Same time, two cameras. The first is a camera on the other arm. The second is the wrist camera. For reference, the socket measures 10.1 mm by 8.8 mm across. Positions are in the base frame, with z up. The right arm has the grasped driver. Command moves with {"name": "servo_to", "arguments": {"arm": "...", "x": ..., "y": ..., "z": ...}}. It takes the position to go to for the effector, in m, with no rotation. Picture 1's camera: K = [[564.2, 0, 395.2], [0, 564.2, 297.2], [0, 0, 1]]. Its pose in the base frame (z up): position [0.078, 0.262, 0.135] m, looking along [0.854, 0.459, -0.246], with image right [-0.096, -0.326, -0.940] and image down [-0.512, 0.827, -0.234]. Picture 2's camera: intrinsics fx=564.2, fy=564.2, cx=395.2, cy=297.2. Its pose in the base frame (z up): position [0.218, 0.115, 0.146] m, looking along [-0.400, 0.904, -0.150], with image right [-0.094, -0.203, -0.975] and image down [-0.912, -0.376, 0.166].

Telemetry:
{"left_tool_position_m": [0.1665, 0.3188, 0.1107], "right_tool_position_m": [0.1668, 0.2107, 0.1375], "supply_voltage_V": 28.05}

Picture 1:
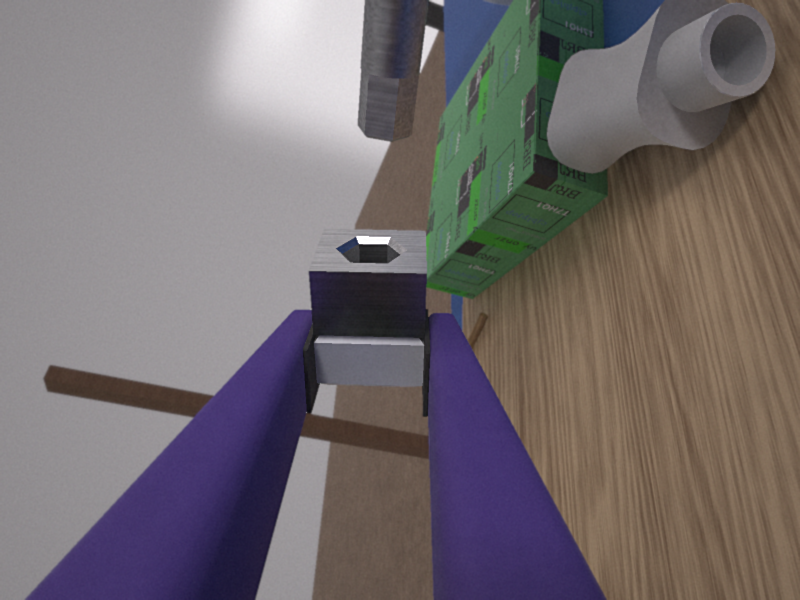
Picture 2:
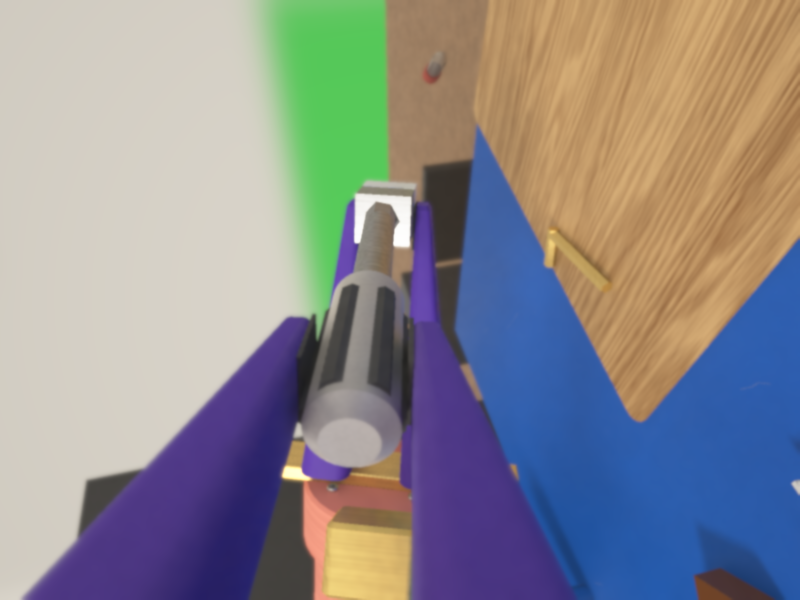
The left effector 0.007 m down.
{"name": "servo_to", "arguments": {"arm": "left", "x": 0.1665, "y": 0.3188, "z": 0.1037}}
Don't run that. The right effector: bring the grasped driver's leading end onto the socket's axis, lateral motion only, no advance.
{"name": "servo_to", "arguments": {"arm": "right", "x": 0.1602, "y": 0.2114, "z": 0.1401}}
